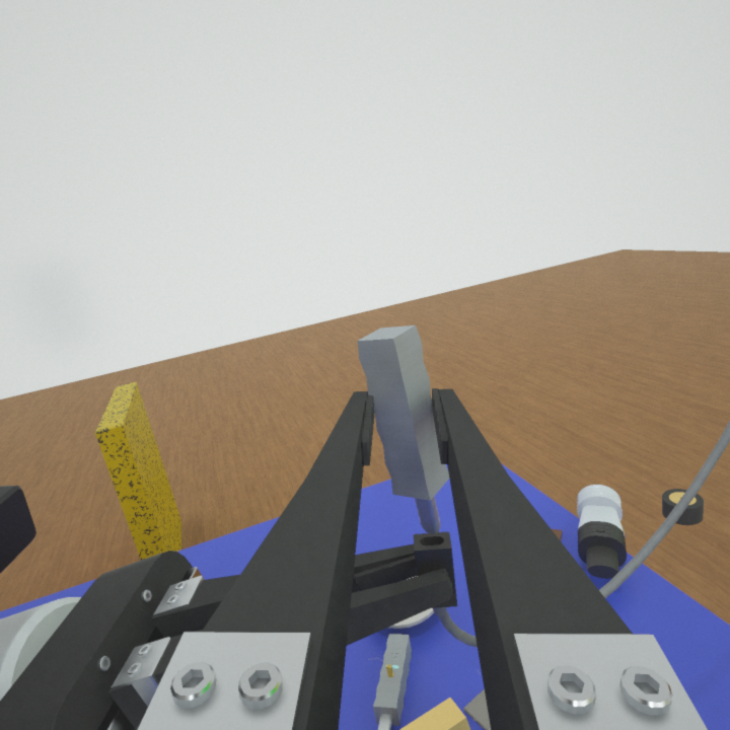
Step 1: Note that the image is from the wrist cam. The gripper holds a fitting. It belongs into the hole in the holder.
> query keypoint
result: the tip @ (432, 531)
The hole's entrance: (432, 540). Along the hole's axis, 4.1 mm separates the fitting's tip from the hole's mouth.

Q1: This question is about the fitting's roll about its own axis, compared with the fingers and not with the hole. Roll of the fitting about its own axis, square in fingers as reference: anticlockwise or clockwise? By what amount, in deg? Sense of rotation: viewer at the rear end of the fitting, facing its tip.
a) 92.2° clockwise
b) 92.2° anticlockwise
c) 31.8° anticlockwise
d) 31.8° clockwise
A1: d
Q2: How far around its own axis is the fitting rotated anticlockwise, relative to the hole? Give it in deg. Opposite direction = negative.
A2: -31.6
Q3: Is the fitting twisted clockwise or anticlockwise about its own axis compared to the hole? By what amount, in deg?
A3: clockwise, 31.6°
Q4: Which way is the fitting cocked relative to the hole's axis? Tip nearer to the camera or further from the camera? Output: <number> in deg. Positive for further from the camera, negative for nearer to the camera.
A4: -1.4
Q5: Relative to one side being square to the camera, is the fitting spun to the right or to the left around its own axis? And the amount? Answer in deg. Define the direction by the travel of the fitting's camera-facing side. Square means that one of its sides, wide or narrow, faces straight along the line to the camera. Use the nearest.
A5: left, 35.8°
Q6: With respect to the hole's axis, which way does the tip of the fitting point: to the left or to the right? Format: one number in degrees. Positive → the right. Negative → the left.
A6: 5.7
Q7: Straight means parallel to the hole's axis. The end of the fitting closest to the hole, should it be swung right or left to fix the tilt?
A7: It should be swung left.
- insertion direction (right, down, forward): [0.13, 0.94, 0.30]
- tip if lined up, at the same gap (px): (430, 531)
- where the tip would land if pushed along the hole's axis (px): (433, 540)
